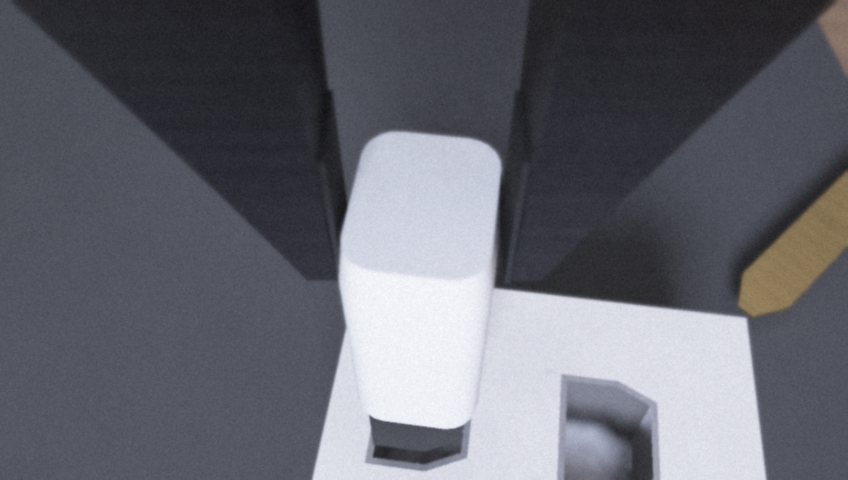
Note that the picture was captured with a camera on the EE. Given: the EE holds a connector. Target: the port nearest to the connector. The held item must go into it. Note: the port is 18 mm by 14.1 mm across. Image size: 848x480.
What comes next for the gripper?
It's lined up and straight, so push it straight in.
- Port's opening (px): [423, 411]
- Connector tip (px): [423, 399]
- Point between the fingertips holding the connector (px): [424, 248]
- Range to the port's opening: 13.1 cm
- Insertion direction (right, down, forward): [0.00, 0.58, 0.81]
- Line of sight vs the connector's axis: 23.8 degrees
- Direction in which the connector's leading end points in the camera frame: [0.00, 0.58, 0.81]
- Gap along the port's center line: 4.9 mm
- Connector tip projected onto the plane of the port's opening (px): [423, 411]
